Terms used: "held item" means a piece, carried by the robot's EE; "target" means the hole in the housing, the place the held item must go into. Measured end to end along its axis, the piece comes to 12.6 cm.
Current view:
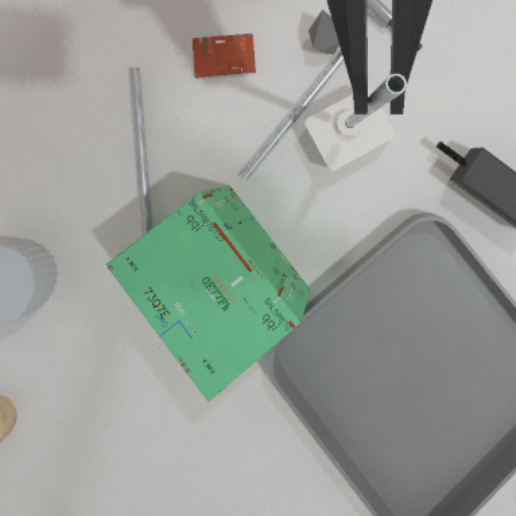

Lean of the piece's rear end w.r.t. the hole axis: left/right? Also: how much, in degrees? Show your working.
Leading end at (350, 122)
50 mm back along its center line: (361, 113)
If it were straight, that would be at (350, 112)
The difference has a component of 10.7 px right
At about 2.13 px/mm, that's 10.7 / 2.13 = 5.0 mm
Its rear end leans asin(5.0 / 50) = 6° that way, so its leading end points left
=> Right, 6°

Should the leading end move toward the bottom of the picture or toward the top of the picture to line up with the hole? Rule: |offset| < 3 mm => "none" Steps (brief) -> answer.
Leading end at (350, 122), hole at (350, 122)
Gap along the axis ≈ 19.4 mm
Pushed straight in, it lands at (350, 125)
Its miss has a component of 2.3 px toward the bottom of the picture
Scale that way ≈ 1.54 px/mm
Offset = 2.3 / 1.54 = 1.5 mm
=> none

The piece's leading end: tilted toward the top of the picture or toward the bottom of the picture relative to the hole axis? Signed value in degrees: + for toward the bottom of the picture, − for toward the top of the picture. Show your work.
Leading end at (350, 122)
50 mm back along its center line: (361, 113)
If it were straight, that would be at (350, 112)
The difference has a component of 0.6 px toward the bottom of the picture
At about 2.11 px/mm, that's 0.6 / 2.11 = 0.3 mm
Its rear end leans asin(0.3 / 50) = 0° that way
=> 0

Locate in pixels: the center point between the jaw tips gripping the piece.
(378, 107)

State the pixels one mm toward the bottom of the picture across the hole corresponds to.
1.5

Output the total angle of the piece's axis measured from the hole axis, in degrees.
6°
